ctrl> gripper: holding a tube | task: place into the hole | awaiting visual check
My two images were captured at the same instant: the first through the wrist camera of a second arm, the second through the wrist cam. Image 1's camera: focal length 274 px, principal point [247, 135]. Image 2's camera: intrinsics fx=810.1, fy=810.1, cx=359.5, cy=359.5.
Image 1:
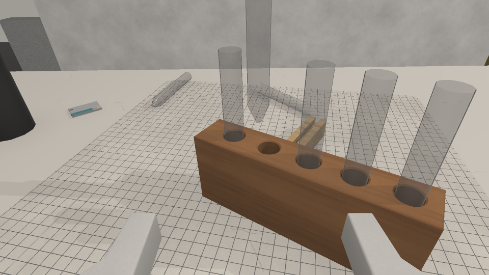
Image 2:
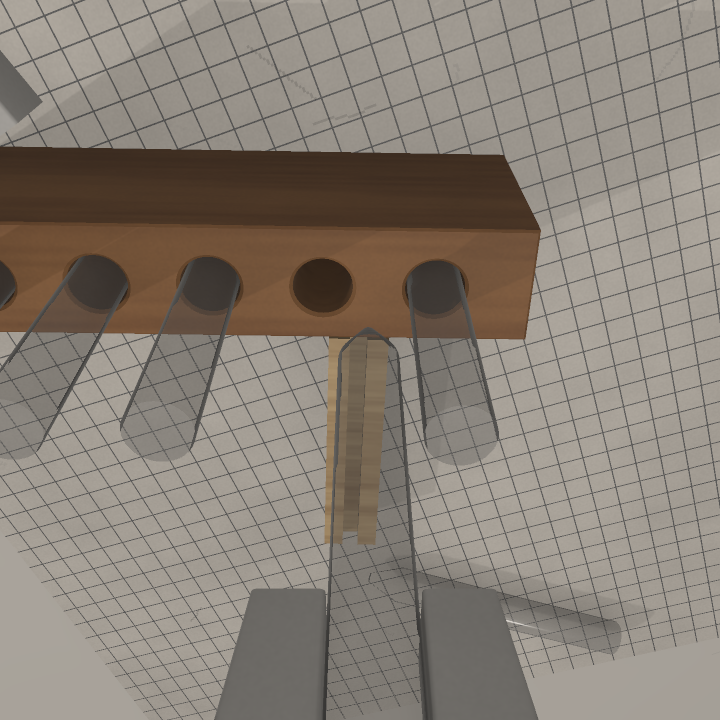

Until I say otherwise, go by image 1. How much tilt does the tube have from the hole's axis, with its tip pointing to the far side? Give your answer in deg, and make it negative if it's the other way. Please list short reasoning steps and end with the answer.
Tip at [258, 121]
50 mm back along its center line: [258, 34]
If it were straight, that would be at [258, 34]
The difference has a component of 0.0 px to the far side
At about 0.47 px/mm, that's 0.0 / 0.47 = 0.0 mm
Its back end leans asin(0.0 / 50) = 0° that way
Final answer: 0
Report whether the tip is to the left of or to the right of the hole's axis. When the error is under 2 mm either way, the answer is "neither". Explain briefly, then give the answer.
Tip at [258, 121], hole at [268, 147]
Gap along the axis ≈ 11.9 mm
Pushed straight in, it lands at [258, 138]
Its miss has a component of 10.7 px left
Scale that way ≈ 1.65 px/mm
Offset = 10.7 / 1.65 = 6.5 mm
Final answer: left
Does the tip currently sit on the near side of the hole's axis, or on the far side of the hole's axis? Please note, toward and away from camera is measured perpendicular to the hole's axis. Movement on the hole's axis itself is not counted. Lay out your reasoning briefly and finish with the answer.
Image 1: tip at [258, 121], hole at [268, 147]
Image 2: tip at [368, 333], hole at [322, 287]
Let g be the gap along the axis, d the offset away from image 1's camera, and s the offset to the right in image 1
s ≈ -6.5 mm
In image 1 it looks 14.9 mm out along the axis: 0.82 g + 0.58 d + 0.01 s = 14.9
In image 2 it looks 10.5 mm across the axis (right is positive): 0.56 d - 0.83 s = 10.5
Solving: g = 11.8 mm, d = 9.1 mm
Final answer: far side
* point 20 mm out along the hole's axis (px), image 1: [269, 117]
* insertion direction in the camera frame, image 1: [0.02, 0.84, 0.54]
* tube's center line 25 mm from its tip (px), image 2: [369, 400]
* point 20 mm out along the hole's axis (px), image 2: [318, 332]
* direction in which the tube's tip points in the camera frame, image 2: [0.00, -0.52, 0.85]
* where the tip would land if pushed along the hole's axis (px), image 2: [367, 307]
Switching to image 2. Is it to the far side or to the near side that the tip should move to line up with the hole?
near side
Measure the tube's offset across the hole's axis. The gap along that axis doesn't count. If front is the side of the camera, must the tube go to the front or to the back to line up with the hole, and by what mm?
To the front, 4.5 mm.
